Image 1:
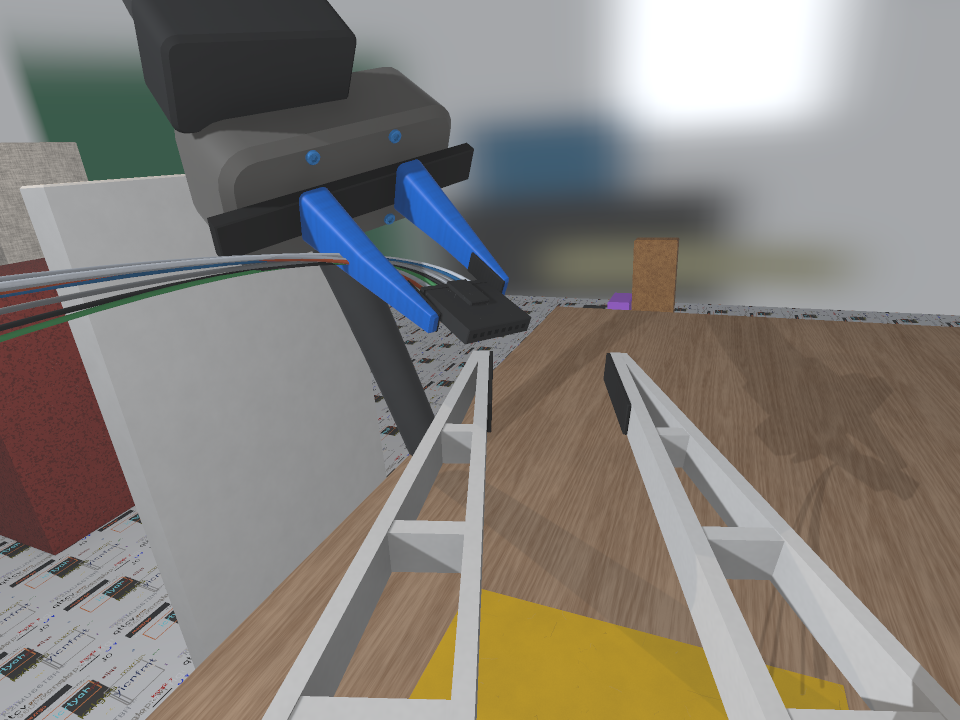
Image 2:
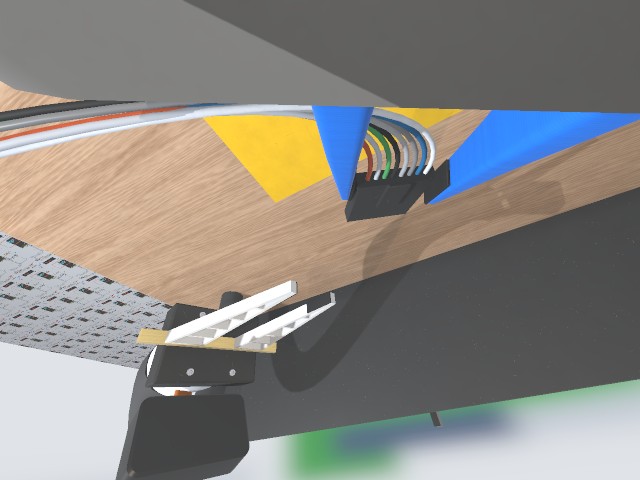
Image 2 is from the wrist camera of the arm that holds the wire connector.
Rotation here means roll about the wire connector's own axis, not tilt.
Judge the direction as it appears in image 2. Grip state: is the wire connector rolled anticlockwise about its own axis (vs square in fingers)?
Yes
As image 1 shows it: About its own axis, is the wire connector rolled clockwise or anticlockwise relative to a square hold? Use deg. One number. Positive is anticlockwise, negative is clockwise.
-14
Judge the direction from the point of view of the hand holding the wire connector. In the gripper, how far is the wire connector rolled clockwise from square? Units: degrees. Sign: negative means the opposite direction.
-14
